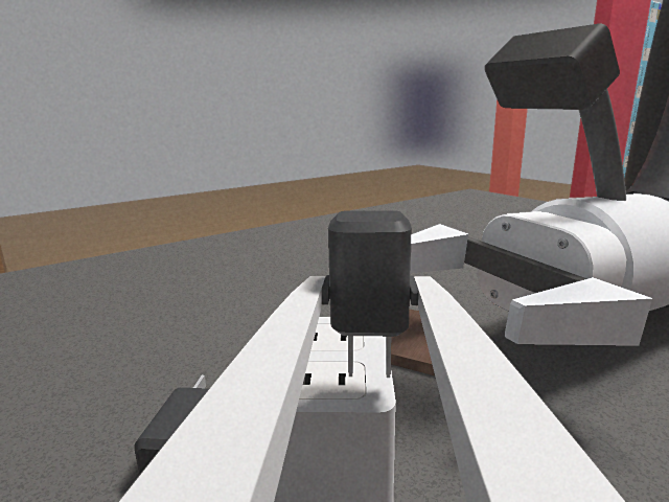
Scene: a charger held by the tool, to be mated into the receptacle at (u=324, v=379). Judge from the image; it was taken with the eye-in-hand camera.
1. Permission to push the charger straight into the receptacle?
No. Move the charger 16 mm to the left and 7 mm further from the camera. Then push it straight in.
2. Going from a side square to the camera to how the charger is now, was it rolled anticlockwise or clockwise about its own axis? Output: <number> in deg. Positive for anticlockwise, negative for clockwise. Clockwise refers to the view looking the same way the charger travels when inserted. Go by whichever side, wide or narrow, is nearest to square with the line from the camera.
0
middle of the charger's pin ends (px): (369, 372)
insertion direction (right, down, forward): [0.02, 0.95, 0.31]
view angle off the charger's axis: 58 deg
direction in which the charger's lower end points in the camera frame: [0.02, 0.96, 0.29]
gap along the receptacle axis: 7 mm
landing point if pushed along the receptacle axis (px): (369, 390)
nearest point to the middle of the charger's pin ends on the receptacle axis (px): (324, 361)
